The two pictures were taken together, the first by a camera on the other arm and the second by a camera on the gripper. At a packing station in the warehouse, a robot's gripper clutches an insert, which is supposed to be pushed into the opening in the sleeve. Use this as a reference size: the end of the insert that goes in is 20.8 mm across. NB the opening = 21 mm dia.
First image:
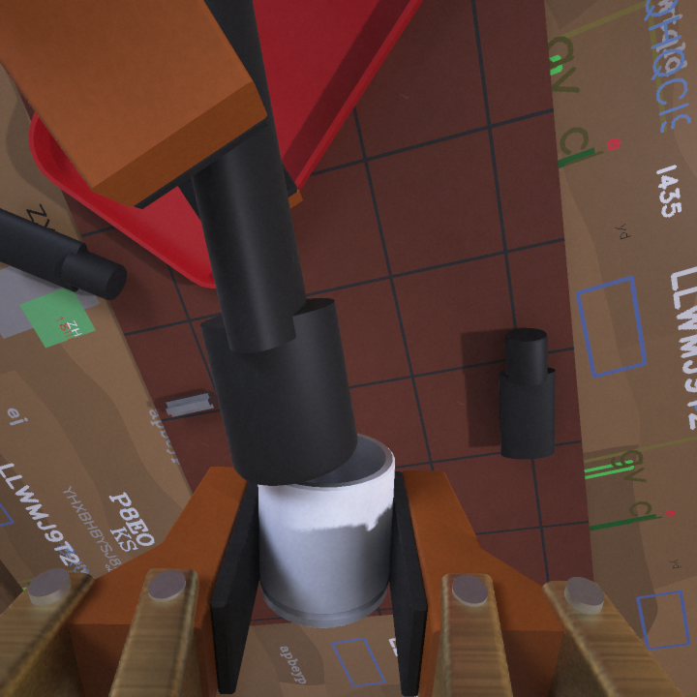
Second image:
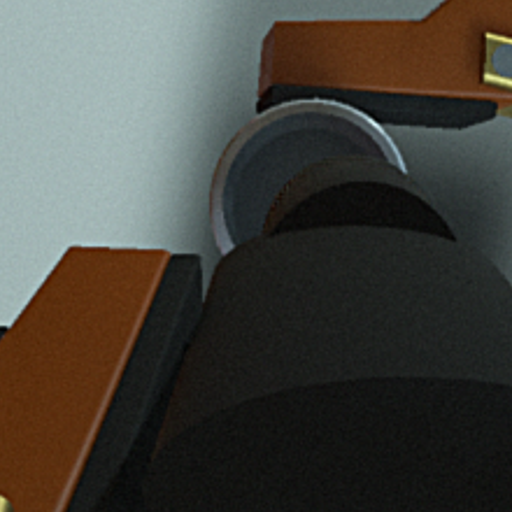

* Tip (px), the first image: (297, 454)
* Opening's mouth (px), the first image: (327, 454)
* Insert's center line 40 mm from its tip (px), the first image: (247, 206)
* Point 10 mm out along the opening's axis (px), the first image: (327, 401)
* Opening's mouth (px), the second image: (310, 198)
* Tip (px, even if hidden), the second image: (349, 240)
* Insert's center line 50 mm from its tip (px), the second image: (380, 367)
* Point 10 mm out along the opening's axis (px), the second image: (311, 195)
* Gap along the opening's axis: 2 mm
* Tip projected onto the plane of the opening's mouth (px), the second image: (348, 240)
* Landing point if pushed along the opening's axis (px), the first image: (297, 466)

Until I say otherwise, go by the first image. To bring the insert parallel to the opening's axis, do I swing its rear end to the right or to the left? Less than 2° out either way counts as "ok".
Right

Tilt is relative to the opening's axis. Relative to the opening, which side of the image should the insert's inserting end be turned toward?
Left

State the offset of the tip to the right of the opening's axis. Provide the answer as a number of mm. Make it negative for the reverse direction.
-5

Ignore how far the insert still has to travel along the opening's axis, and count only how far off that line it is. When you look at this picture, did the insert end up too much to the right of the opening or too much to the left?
left

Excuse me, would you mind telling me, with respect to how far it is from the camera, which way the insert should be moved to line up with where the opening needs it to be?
Farther from the camera

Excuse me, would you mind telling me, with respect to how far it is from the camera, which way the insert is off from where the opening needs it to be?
Too near the camera

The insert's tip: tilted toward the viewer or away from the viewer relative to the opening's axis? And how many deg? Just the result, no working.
Away, 1°
